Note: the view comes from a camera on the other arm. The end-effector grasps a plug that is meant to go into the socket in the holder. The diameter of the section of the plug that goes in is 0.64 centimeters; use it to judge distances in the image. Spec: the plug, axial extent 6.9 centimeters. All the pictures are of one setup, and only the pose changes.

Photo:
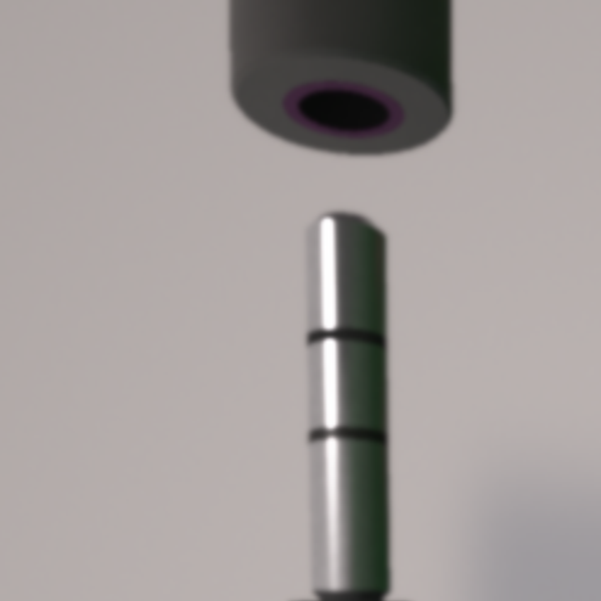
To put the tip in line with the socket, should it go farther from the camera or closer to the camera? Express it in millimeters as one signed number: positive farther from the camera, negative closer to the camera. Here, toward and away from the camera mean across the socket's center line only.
0.0

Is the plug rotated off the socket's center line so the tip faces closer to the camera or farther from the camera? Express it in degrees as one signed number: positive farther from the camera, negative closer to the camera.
0

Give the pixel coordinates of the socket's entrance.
(344, 110)

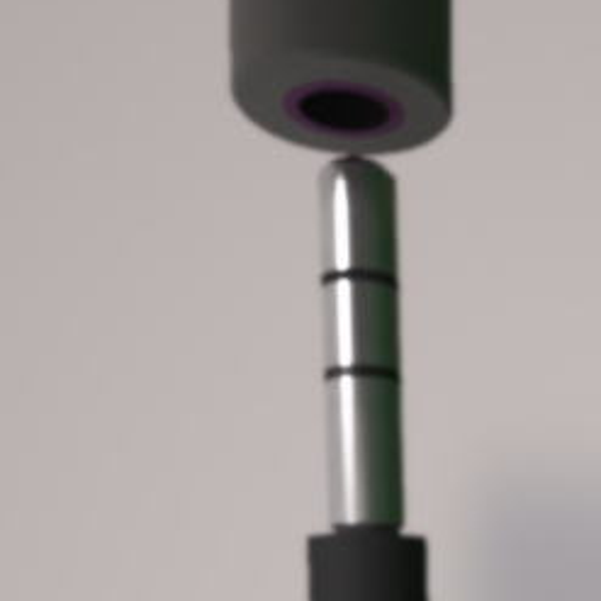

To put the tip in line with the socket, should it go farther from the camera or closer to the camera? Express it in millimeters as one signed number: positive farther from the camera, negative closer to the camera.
-3.2

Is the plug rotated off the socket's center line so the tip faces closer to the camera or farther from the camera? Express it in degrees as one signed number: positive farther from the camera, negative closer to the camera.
-1

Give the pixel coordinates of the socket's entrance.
(344, 110)

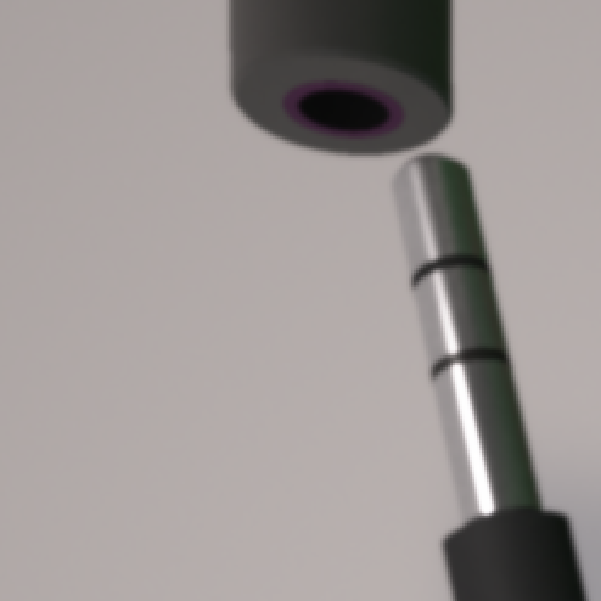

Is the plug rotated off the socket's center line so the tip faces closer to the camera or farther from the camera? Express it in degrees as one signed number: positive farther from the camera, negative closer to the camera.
12

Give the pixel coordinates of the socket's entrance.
(344, 110)

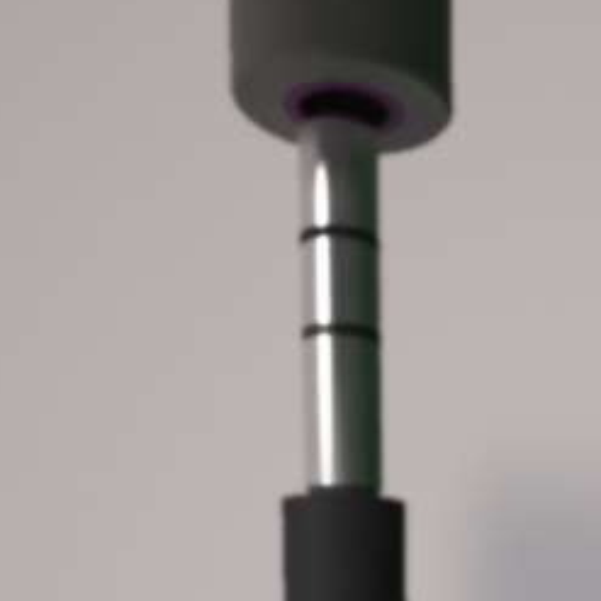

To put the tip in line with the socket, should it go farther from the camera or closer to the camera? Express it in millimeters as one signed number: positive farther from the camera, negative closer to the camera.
-2.1

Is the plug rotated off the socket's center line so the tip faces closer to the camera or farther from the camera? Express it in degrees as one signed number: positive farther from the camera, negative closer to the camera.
0

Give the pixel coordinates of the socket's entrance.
(344, 110)

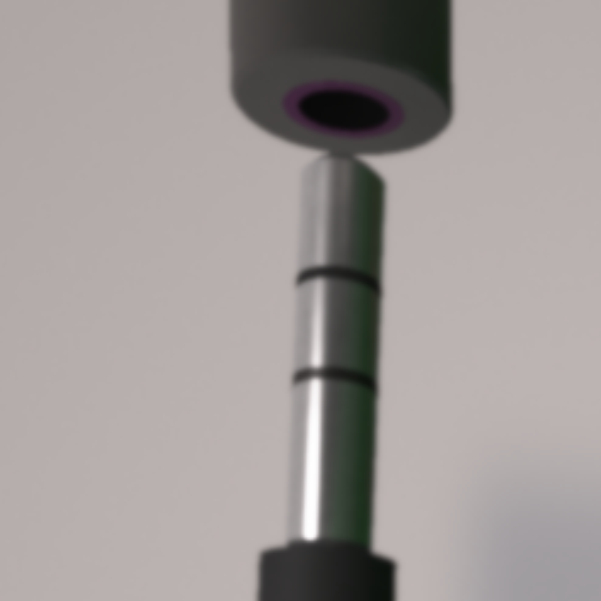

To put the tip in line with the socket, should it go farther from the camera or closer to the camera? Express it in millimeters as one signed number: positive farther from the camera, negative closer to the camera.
3.7

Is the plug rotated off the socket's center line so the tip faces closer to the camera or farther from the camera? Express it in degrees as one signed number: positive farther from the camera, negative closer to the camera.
7

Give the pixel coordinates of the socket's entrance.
(344, 110)

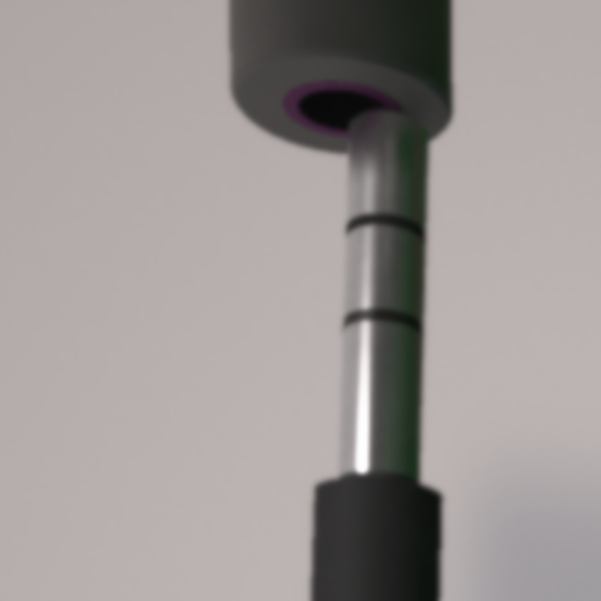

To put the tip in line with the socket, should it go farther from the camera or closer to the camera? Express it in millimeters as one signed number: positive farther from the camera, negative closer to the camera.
-0.6

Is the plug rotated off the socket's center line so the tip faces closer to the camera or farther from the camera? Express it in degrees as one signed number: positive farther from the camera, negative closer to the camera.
7

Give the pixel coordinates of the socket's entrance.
(344, 110)

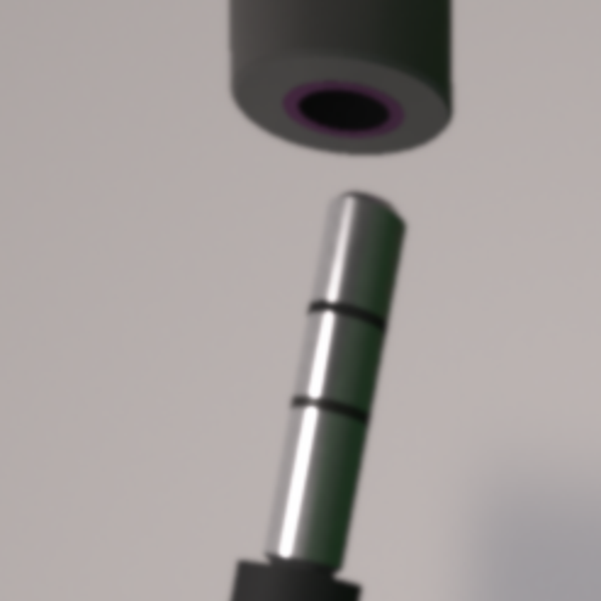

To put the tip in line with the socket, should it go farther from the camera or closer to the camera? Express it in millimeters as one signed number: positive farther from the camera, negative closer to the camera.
-0.8

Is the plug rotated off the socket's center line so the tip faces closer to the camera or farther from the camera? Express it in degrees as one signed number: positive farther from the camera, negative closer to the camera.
0

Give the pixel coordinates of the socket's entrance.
(344, 110)

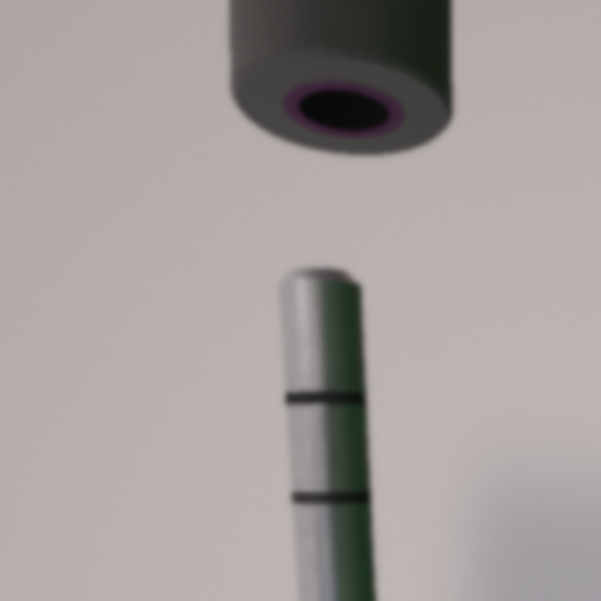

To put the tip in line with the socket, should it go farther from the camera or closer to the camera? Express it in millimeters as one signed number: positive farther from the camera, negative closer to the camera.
2.2

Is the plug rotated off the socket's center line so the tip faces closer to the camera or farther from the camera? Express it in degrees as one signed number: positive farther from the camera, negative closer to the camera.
-9

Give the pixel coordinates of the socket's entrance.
(344, 110)
